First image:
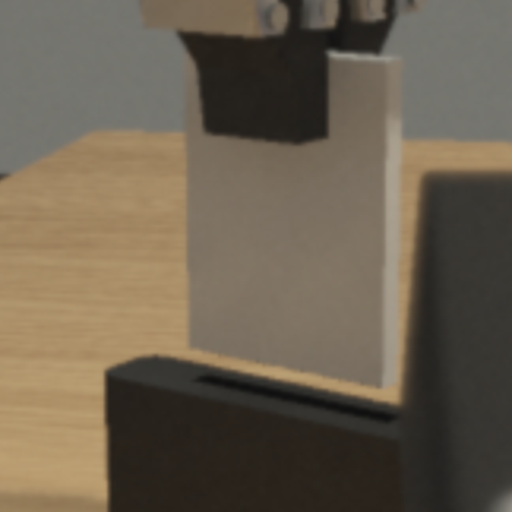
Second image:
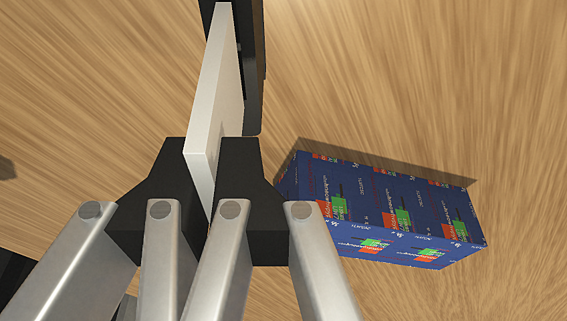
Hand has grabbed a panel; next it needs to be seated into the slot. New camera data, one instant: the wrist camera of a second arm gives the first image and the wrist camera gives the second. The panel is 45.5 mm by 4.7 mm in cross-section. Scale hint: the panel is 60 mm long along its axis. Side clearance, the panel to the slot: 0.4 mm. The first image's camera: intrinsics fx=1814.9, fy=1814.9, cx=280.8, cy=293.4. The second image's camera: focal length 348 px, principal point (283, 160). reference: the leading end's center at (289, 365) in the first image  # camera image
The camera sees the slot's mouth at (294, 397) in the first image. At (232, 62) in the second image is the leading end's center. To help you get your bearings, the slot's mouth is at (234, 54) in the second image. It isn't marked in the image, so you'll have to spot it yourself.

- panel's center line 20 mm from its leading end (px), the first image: (289, 263)
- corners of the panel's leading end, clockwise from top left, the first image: (188, 348), (203, 343), (396, 383), (382, 389)
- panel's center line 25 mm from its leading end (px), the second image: (225, 111)
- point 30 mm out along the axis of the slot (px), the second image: (226, 110)
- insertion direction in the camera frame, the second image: [0.00, -0.80, 0.60]
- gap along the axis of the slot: 0.62 cm
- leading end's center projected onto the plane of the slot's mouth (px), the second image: (233, 51)
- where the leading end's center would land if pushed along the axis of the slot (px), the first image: (289, 396)
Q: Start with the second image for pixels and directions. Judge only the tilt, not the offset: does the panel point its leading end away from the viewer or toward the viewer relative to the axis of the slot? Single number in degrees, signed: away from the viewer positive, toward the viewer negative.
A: 0
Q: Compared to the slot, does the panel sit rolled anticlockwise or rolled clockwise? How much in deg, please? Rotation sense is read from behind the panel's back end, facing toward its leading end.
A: 0°
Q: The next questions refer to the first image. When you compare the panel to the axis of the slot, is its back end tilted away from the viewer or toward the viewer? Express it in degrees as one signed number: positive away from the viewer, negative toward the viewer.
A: 0
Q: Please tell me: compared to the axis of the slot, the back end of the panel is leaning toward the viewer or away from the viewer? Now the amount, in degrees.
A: 0°
